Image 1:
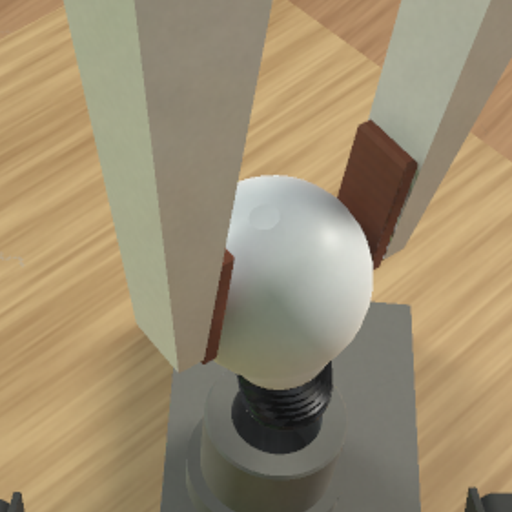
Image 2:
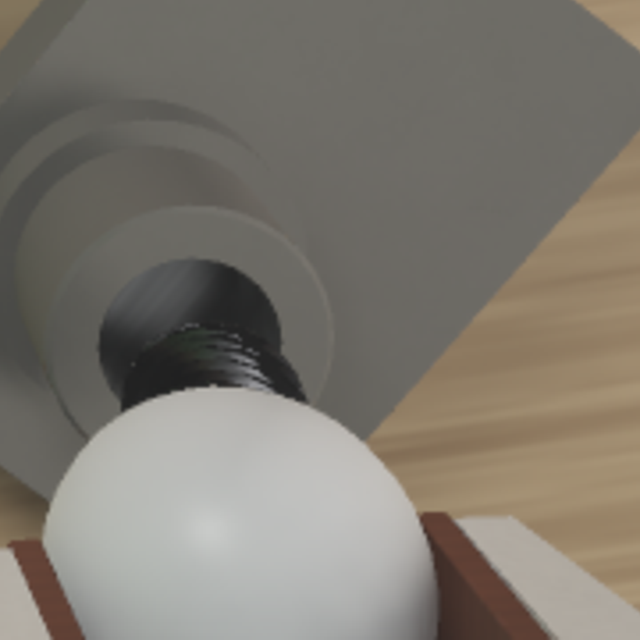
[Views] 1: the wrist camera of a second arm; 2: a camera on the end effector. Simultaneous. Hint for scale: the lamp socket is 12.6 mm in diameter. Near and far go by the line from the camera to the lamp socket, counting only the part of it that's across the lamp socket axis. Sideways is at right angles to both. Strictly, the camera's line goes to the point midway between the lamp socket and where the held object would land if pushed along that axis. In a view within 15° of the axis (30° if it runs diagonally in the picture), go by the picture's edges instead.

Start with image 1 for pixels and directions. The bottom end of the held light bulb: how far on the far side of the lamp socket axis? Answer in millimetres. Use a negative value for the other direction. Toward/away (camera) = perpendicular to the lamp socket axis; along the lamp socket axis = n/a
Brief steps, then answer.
Image 1: leading end at (286,392), lamp socket at (276,414)
Image 2: leading end at (212,403), lamp socket at (190,345)
Let g be the gap along the axis, d the offset away from image 1's camera, and s the offset to the right in image 1
s ≈ 0.7 mm
In image 1 it looks 3.0 mm out along the axis: 0.53 g + 0.85 d = 3.0
In image 2 it looks -0.7 mm across the axis (right is positive): 0.98 d + 0.22 s = -0.7
Solving: g = 7.1 mm, d = -0.9 mm
Answer: -0.9
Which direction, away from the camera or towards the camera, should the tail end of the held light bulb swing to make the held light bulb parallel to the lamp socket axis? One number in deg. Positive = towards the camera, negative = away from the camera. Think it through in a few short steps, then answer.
If it were straight, the held light bulb would be seen about 34° from end-on
It's seen about 28° from end-on
Its tail end leans 34 - 28 = 6° towards the camera, so its leading end points away from the camera
Answer: -6
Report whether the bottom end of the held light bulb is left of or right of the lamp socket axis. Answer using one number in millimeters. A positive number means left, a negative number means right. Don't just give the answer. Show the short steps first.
Leading end at (286,392), lamp socket at (276,414)
Gap along the axis ≈ 7.0 mm
Pushed straight in, it lands at (280,420)
Its miss has a component of 4.9 px right
Scale that way ≈ 7.35 px/mm
Offset = 4.9 / 7.35 = 0.7 mm
Answer: -0.7
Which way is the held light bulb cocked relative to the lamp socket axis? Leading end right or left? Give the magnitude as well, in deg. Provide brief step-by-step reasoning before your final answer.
Leading end at (286,392)
30 mm back along its center line: (268,252)
If it were straight, that would be at (323,231)
The difference has a component of 48.3 px left
At about 9.91 px/mm, that's 48.3 / 9.91 = 4.9 mm
Its tail end leans asin(4.9 / 30) = 9° that way, so its leading end points right
Answer: Right, 9°
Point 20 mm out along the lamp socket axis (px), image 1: (296,325)
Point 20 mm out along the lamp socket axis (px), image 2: (270,481)
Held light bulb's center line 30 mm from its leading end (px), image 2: (239,626)
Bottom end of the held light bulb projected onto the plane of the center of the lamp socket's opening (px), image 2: (187,359)
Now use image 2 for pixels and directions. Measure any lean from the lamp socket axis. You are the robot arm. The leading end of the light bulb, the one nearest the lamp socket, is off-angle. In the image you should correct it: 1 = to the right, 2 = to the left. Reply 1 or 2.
2
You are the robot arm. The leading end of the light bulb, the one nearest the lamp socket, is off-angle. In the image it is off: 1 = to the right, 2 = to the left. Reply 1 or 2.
1
